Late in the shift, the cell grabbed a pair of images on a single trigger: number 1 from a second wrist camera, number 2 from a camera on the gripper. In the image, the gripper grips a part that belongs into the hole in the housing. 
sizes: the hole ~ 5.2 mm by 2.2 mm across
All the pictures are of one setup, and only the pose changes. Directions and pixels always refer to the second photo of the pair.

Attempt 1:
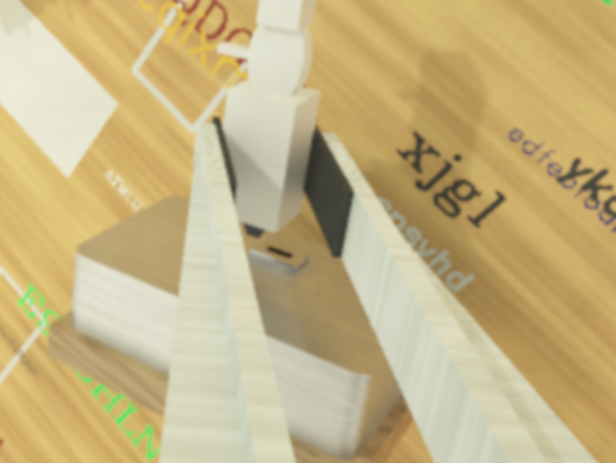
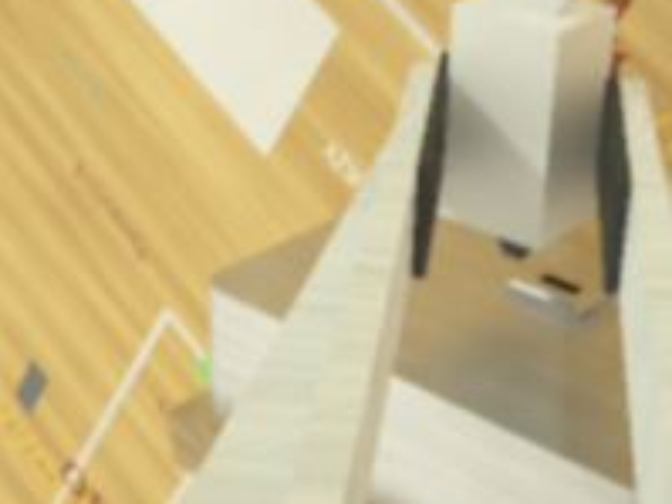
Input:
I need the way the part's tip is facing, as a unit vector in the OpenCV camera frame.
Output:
[-0.07, 0.93, 0.37]

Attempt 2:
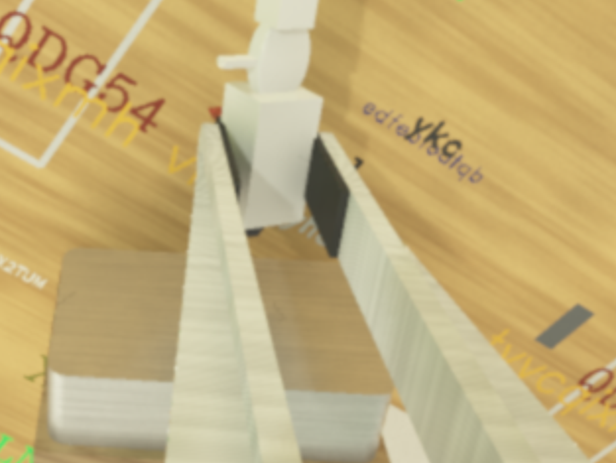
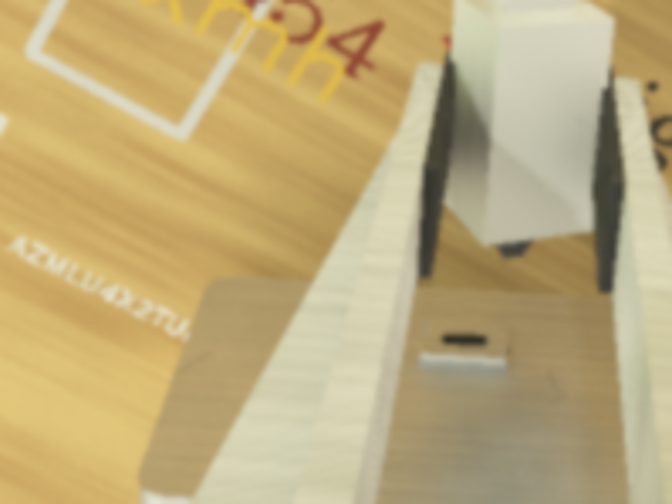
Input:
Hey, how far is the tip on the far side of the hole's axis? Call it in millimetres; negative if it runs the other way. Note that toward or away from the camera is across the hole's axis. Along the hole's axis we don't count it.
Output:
+3.1
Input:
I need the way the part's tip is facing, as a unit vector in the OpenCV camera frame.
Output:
[-0.07, 0.93, 0.37]

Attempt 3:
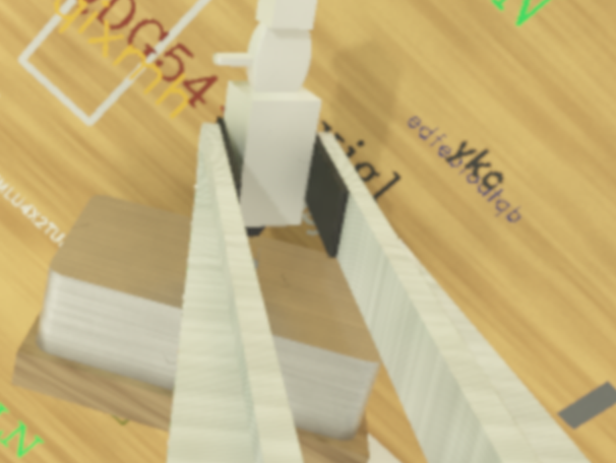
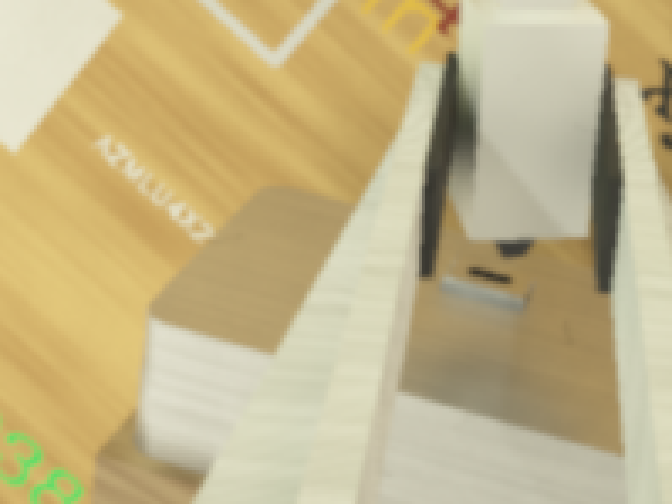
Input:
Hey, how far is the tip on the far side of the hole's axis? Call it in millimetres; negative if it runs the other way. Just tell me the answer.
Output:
-2.9
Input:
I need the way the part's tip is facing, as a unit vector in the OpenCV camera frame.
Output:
[-0.07, 0.93, 0.37]

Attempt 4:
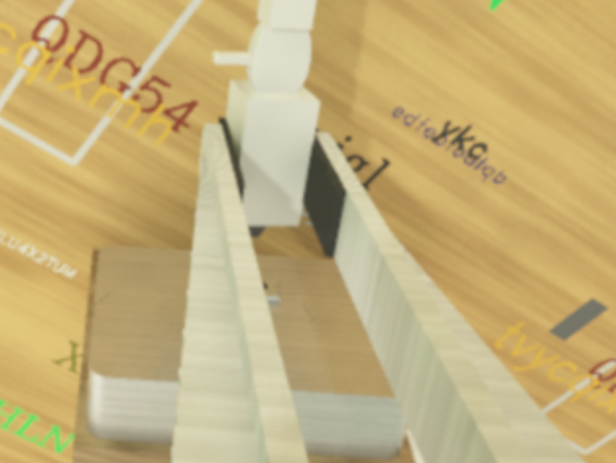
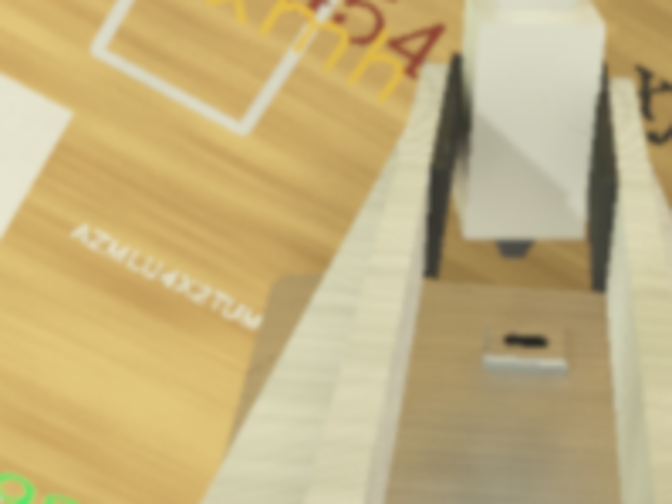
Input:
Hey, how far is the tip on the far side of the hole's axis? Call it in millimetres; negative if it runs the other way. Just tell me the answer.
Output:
-0.8
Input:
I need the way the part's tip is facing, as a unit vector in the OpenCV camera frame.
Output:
[-0.07, 0.93, 0.37]
